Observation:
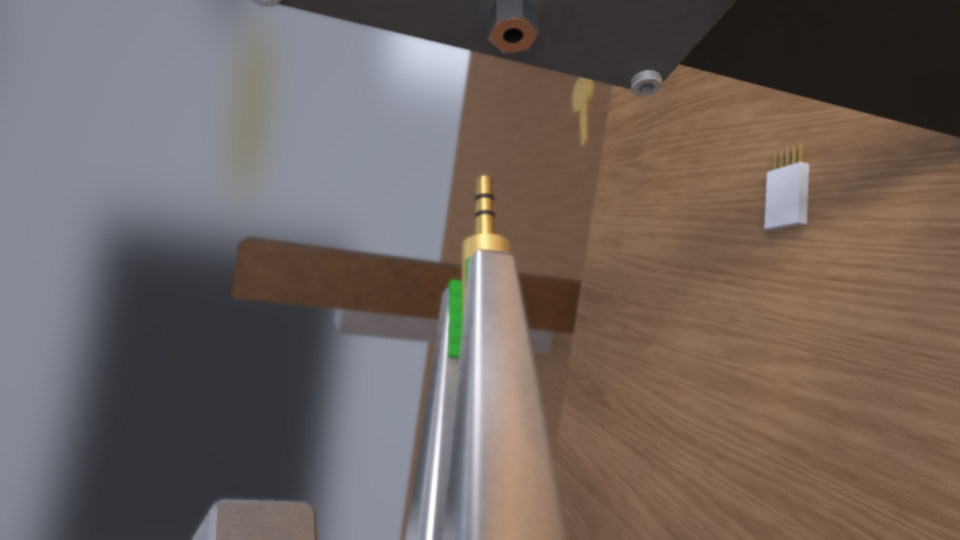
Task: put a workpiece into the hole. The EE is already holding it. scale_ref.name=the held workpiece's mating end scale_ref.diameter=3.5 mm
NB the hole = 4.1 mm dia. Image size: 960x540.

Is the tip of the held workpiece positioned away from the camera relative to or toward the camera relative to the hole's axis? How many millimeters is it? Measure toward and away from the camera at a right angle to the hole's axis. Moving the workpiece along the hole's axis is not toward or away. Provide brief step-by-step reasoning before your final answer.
Tip at (484, 179), hole at (513, 35)
Gap along the axis ≈ 28.8 mm
Pushed straight in, it lands at (483, 58)
Its miss has a component of 21.9 px away from the camera
Scale that way ≈ 3.65 px/mm
Offset = 21.9 / 3.65 = 6.0 mm
=> Away, 6.0 mm
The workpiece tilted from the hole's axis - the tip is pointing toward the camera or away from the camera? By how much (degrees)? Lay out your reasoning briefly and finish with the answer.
Tip at (484, 179)
10 mm back along its center line: (485, 225)
If it were straight, that would be at (484, 226)
The difference has a component of 0.9 px toward the camera
At about 2.59 px/mm, that's 0.9 / 2.59 = 0.3 mm
Its tail end leans asin(0.3 / 10) = 2° that way, so its tip points away from the camera
=> Away, 2°
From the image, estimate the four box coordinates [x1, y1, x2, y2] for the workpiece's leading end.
[477, 175, 490, 182]
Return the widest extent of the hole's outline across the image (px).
21 px
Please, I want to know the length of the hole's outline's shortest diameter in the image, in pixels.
16 px
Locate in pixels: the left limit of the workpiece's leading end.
(477, 179)
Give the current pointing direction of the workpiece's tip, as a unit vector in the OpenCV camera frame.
[-0.01, -0.90, 0.43]
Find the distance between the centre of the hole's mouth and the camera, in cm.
13.0 cm
